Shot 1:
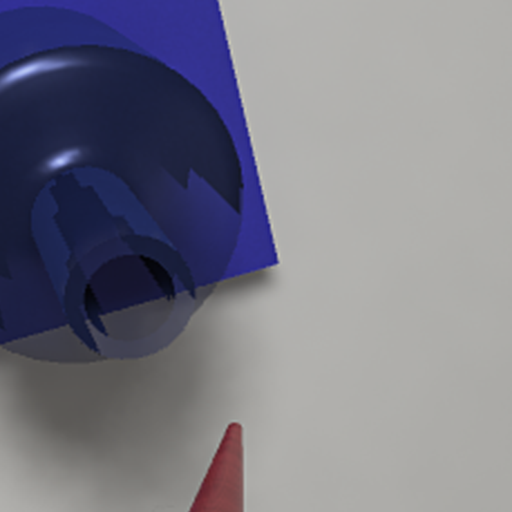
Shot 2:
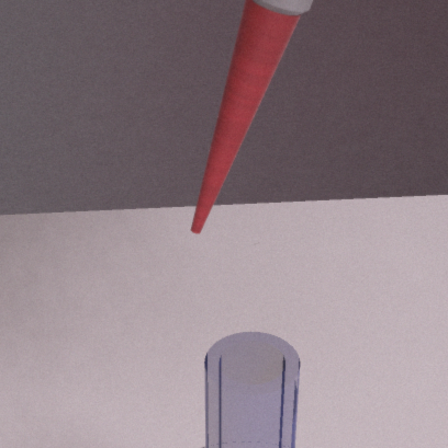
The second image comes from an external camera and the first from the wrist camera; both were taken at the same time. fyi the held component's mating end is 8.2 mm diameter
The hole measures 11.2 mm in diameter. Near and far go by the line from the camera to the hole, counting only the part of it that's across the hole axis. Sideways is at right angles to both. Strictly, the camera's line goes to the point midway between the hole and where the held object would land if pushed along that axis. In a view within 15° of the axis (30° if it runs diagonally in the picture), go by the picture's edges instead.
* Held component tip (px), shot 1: (235, 429)
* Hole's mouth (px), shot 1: (129, 298)
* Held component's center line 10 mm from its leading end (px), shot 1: (226, 471)
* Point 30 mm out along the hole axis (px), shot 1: (181, 388)
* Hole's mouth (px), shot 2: (252, 362)
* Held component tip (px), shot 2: (195, 231)
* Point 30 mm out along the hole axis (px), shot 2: (255, 213)
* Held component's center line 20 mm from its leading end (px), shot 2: (234, 117)
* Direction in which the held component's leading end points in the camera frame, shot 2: [-0.31, 0.76, 0.57]
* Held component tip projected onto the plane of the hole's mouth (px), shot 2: (197, 340)
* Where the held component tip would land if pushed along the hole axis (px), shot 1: (188, 356)

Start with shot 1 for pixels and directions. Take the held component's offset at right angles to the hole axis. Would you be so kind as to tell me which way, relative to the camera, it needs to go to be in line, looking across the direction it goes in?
Toward the camera

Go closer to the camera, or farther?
Closer.

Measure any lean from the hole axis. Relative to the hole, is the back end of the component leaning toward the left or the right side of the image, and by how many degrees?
Toward the left side, 17 degrees

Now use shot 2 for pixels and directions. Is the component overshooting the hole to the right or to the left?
left

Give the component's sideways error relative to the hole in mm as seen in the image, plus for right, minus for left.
-9 mm

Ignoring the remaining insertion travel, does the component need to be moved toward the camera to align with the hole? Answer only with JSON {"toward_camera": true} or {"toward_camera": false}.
{"toward_camera": true}
